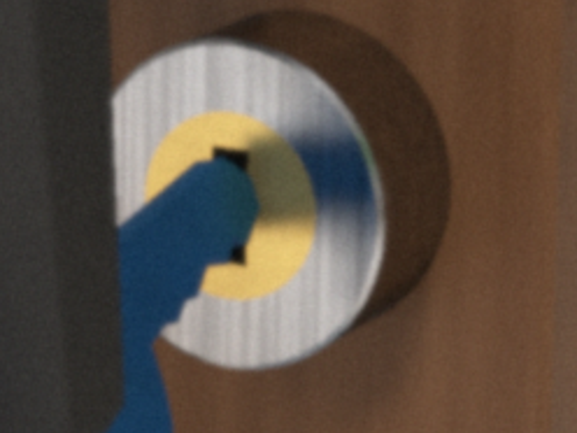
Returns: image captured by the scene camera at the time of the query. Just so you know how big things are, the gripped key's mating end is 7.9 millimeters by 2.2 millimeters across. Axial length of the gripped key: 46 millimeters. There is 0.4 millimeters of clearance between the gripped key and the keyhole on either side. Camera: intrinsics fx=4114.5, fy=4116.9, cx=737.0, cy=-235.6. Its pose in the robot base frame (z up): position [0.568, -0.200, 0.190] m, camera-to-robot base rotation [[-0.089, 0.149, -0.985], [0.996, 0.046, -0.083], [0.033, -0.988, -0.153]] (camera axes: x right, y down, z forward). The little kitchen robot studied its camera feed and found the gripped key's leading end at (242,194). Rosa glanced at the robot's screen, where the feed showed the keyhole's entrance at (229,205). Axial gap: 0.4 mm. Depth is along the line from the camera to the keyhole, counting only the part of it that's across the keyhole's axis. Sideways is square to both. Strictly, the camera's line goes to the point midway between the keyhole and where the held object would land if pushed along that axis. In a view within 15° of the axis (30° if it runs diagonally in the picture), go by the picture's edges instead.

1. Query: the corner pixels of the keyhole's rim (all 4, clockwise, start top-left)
(212,145), (248,150), (247,266), (211,261)
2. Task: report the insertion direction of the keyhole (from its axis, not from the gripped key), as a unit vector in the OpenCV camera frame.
[0.36, -0.13, 0.92]
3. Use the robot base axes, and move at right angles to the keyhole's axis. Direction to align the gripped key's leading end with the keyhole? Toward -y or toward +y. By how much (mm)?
-y, 1 mm
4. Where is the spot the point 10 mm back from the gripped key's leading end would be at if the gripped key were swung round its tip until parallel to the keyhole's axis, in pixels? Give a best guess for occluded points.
(174,226)
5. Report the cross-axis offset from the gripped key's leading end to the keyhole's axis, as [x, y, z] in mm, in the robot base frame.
[-0.3, -1.2, -1.1]
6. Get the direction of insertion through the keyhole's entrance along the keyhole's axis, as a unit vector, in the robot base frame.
[-0.96, 0.28, 0.00]
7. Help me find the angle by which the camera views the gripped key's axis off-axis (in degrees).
35°
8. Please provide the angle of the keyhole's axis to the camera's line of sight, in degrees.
32°
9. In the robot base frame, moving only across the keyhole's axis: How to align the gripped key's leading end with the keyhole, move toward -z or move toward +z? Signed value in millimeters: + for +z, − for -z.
-1
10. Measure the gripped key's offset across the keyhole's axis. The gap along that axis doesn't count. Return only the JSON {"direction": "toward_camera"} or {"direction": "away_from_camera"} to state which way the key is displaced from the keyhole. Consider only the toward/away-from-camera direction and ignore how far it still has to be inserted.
{"direction": "toward_camera"}
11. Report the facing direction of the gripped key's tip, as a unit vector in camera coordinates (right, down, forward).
[0.33, -0.30, 0.90]
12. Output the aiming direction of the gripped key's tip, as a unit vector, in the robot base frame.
[-0.96, 0.24, 0.17]
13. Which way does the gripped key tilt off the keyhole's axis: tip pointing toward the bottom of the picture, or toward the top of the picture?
up
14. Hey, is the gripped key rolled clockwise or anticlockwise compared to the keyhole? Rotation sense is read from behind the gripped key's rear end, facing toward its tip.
anticlockwise
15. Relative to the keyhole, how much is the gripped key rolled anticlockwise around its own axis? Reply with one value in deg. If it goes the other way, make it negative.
14
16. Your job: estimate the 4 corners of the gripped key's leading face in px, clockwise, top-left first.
(224,180), (251,177), (260,207), (233,211)
